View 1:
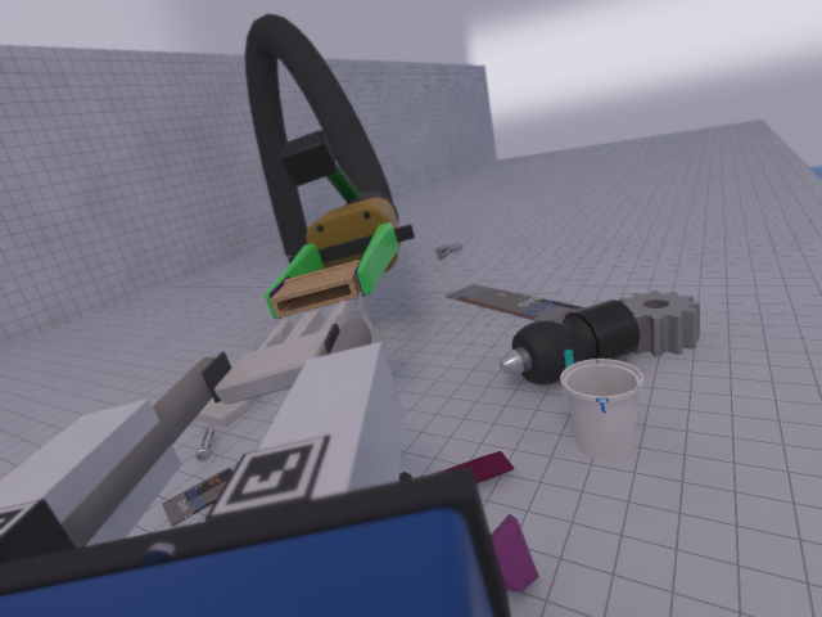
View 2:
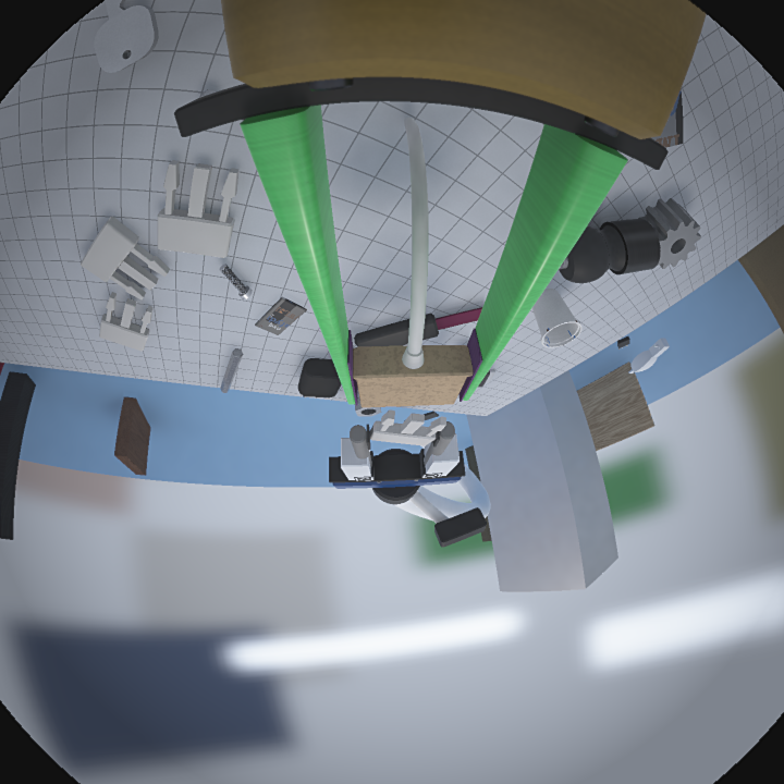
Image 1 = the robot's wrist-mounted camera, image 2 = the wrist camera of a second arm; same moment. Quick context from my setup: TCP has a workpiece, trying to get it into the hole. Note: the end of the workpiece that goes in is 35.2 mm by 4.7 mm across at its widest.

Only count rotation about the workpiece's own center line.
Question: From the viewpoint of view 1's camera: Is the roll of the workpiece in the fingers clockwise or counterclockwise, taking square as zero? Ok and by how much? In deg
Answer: Counterclockwise, 7°
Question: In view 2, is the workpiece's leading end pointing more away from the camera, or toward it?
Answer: Toward
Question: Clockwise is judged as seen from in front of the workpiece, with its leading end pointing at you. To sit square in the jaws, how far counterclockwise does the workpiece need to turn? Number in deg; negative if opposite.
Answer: 7
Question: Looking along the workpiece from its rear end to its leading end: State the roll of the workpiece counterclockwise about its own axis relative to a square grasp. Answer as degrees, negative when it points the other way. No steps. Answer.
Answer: 7
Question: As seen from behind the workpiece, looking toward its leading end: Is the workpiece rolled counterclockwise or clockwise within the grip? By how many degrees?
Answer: Counterclockwise, 7°
